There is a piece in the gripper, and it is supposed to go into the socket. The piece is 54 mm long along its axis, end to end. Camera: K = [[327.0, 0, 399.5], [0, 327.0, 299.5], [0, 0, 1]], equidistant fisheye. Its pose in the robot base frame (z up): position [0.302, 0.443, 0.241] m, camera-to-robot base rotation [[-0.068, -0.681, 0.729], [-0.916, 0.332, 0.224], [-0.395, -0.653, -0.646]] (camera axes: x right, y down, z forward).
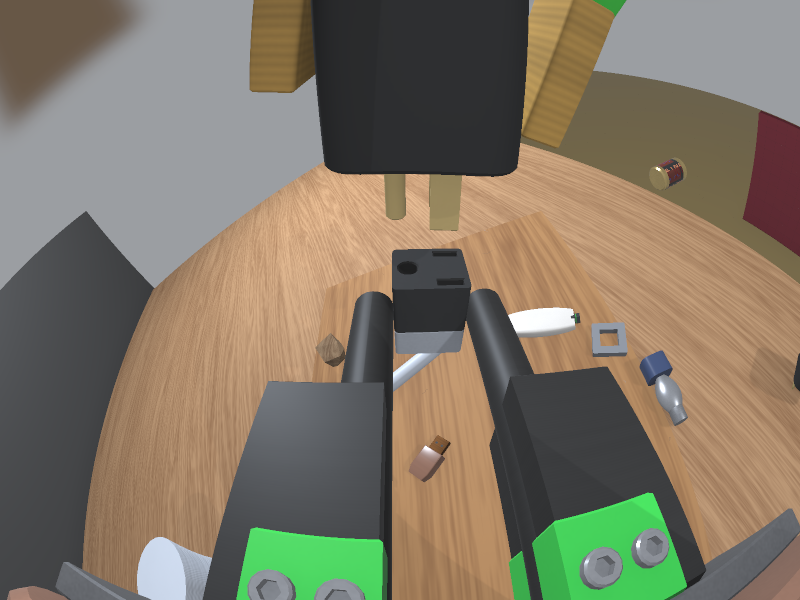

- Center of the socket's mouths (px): (429, 267)
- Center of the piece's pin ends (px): (420, 217)
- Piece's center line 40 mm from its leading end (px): (420, 42)
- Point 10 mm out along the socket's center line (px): (430, 235)
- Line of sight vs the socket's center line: 53°
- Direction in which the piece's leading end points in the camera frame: [0.02, 0.77, 0.64]
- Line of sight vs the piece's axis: 65°
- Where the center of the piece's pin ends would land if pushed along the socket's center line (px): (419, 271)

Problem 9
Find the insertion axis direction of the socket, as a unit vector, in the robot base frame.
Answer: [-0.01, 0.37, -0.93]

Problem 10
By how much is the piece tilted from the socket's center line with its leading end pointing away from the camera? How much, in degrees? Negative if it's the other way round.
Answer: -3

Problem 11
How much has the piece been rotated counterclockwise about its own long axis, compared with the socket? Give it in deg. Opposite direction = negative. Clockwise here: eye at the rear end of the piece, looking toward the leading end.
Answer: -4

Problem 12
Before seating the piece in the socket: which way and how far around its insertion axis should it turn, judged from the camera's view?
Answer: counterclockwise 4°

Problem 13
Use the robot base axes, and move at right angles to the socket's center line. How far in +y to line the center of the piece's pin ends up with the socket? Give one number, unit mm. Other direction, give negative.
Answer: -2.7

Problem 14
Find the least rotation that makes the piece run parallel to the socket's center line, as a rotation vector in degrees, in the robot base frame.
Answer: [0, -3, -1]

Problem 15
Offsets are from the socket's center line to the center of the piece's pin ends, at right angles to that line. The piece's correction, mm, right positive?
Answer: 2.6 mm

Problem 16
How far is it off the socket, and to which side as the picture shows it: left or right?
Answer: 2.6 mm to the left

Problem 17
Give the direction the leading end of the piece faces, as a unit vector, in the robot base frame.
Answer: [-0.06, 0.38, -0.92]

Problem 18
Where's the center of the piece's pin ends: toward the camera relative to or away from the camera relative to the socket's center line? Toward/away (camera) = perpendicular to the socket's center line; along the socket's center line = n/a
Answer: Toward

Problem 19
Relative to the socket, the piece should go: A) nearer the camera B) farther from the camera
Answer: B
